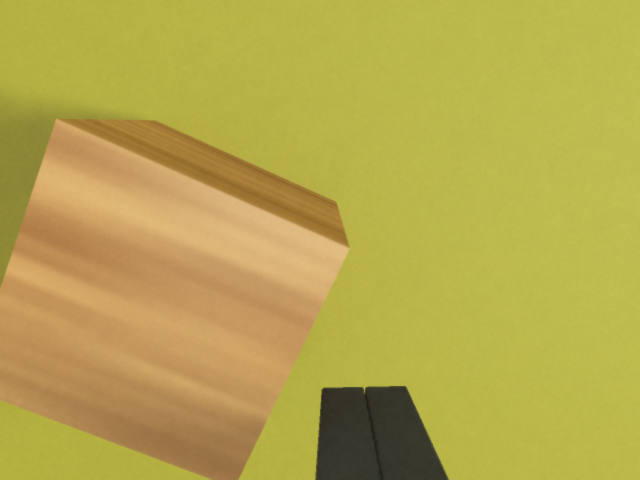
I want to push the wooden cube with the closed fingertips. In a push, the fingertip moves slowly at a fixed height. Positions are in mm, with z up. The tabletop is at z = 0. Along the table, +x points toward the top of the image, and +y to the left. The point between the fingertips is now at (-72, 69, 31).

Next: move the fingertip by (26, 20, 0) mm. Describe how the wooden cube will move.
It slides, and turns counterclockwise by about 15° (seen from above).
